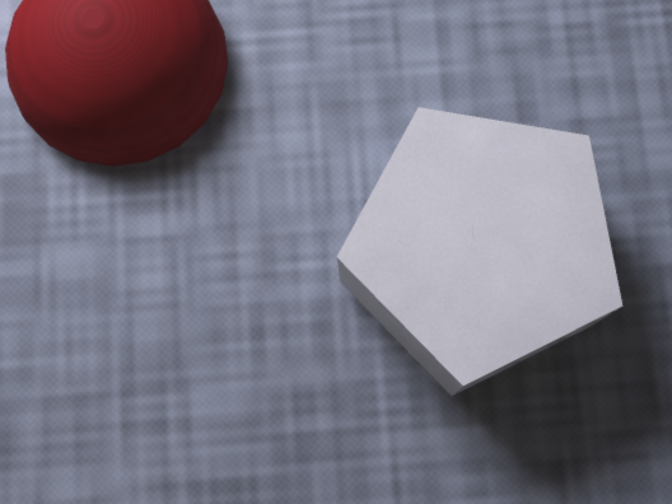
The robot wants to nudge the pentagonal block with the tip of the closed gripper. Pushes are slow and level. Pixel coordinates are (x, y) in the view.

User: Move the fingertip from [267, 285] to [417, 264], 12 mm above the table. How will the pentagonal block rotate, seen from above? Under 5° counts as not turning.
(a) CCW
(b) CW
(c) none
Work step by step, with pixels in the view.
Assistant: In the view, it goes mostly right.
The center of mass is at [478, 250]. Projected to the push's height, it's at [475, 256].
The push's line passes through the center of mass.
Pushing right, through the center of mass, slides it with almost no turn.
Answer: c
